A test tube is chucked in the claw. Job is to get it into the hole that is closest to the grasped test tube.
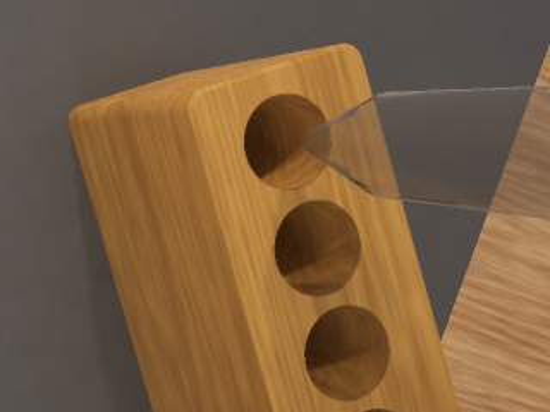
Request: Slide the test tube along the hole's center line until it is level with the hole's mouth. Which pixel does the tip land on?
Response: (284, 142)

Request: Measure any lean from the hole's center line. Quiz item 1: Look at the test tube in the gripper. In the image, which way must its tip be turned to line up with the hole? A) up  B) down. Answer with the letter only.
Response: B

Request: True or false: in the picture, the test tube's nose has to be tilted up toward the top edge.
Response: False

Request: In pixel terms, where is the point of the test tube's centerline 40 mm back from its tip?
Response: (512, 150)

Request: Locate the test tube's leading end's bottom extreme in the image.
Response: (312, 153)

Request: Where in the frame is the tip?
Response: (313, 141)

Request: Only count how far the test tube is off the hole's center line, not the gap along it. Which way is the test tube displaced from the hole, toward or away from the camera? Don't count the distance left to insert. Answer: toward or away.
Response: toward

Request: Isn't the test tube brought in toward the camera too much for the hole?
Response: Yes

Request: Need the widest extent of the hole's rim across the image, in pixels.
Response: 97 px

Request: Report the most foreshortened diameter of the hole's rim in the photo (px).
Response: 87 px

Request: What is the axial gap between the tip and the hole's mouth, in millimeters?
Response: 8.2 mm

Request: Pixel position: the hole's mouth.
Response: (288, 141)

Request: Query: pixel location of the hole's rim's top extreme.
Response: (287, 93)

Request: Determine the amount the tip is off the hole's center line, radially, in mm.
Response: 0.9 mm

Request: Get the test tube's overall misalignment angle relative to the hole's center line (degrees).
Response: 3°
